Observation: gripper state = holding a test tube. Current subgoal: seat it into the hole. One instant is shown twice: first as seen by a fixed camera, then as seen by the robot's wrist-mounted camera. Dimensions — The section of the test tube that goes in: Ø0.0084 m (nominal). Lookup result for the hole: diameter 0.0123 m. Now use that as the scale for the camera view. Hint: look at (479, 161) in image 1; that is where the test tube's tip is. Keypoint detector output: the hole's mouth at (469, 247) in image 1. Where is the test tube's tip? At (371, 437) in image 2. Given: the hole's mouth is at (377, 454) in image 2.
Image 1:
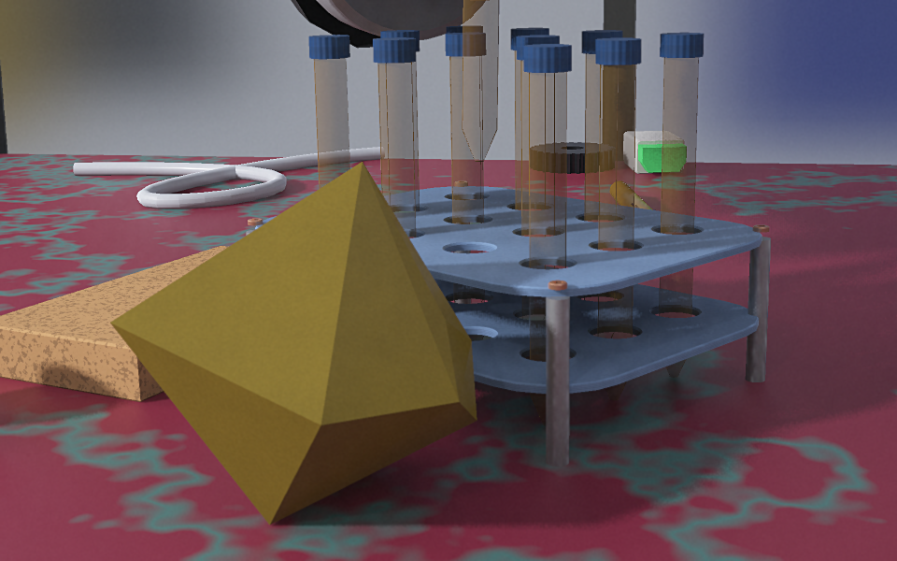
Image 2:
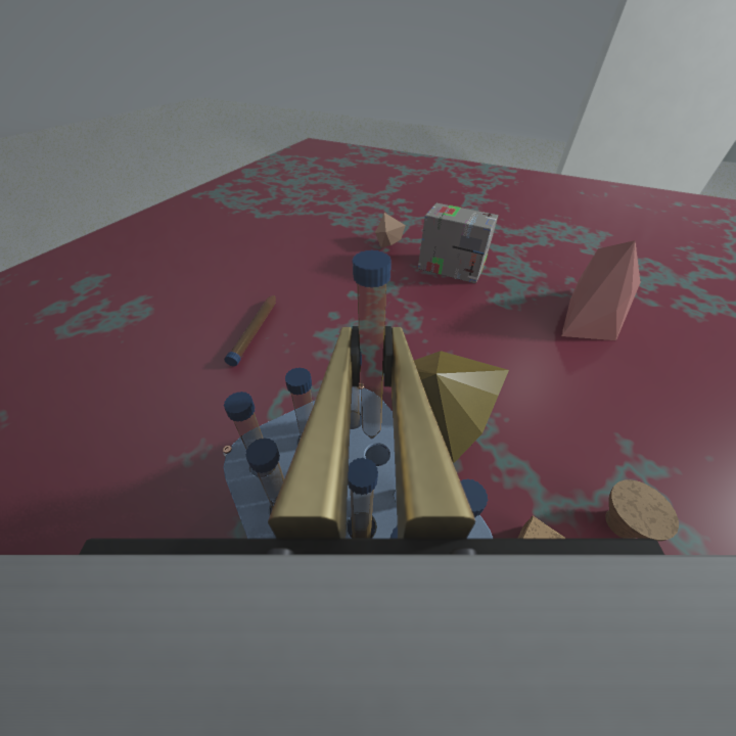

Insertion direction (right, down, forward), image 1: [0.02, 0.97, 0.24]
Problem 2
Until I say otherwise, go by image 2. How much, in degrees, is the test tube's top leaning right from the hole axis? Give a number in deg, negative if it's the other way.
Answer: -1
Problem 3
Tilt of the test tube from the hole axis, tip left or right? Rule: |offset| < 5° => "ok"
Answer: ok
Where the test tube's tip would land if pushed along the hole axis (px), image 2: (370, 459)
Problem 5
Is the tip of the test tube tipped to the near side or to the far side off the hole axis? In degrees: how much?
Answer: 0°
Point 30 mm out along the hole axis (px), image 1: (467, 122)
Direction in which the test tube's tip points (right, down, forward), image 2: [0.00, 0.71, 0.71]
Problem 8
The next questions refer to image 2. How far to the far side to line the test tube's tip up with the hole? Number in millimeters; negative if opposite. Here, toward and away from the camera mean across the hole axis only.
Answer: +3
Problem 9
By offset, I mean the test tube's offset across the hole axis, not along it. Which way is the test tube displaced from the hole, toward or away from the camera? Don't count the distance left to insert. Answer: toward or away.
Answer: toward
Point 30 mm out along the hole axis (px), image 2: (379, 418)
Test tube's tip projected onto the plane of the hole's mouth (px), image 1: (480, 244)
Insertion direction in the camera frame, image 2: [-0.03, 0.71, 0.71]
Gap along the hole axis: 20 mm
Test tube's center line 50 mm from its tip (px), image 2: (371, 358)
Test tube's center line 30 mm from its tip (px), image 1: (480, 33)
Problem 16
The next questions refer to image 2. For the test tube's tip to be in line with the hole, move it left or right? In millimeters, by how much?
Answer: Right, 3 mm
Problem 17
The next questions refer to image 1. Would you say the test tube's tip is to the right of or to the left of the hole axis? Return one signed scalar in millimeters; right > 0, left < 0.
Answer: +3
